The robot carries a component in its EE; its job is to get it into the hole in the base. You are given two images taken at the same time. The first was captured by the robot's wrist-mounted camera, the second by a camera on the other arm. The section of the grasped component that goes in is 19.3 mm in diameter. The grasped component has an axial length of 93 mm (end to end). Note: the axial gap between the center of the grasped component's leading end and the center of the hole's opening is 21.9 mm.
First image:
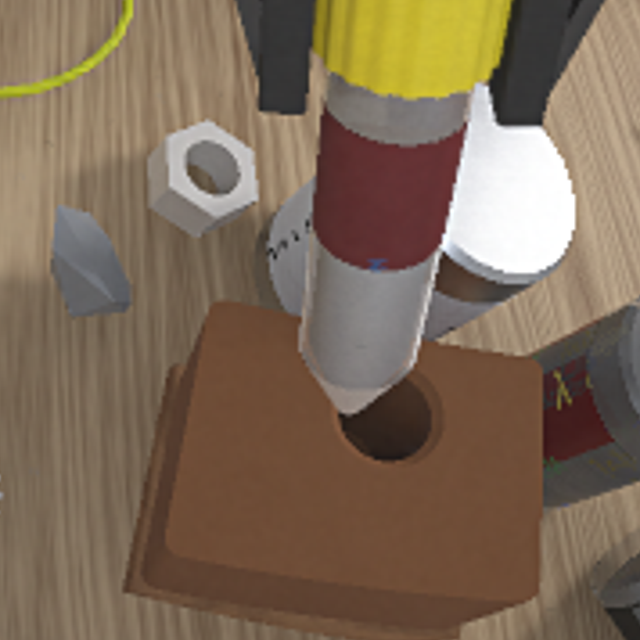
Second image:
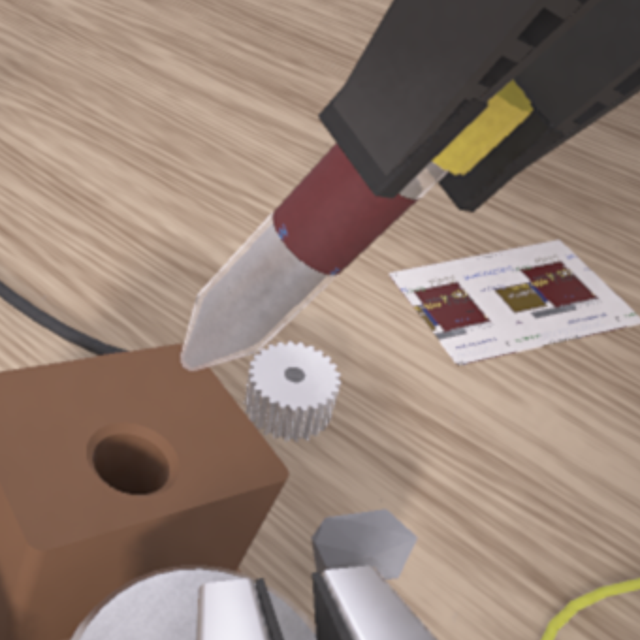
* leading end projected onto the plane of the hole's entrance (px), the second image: (164, 423)
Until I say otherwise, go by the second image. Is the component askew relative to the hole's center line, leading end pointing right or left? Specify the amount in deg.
18.2° left
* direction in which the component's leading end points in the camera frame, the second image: [-0.53, 0.60, 0.60]
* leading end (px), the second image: (188, 362)
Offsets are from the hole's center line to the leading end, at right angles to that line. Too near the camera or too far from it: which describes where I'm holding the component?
Too far from it.
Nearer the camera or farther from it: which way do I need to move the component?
Nearer the camera.
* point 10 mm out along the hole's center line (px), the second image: (143, 430)
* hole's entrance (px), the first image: (388, 412)
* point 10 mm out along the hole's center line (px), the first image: (405, 396)
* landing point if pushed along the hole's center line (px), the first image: (316, 439)
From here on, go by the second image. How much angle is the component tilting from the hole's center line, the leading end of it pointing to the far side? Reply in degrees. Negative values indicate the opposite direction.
+2.3
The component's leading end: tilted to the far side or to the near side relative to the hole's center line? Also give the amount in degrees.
2.3° to the far side
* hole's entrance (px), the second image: (133, 458)
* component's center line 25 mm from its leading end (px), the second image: (249, 300)
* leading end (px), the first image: (348, 403)
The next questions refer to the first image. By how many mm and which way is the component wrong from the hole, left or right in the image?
15.0 mm left
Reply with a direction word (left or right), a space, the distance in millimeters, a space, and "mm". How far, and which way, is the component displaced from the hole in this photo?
left 15.0 mm
